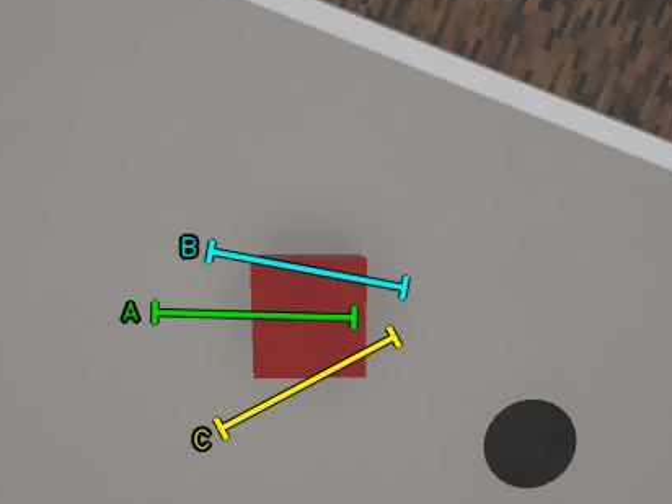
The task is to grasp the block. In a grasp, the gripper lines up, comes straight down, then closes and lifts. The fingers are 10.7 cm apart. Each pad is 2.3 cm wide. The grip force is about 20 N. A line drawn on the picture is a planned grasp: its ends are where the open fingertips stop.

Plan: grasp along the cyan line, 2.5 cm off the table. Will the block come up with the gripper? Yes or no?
Yes
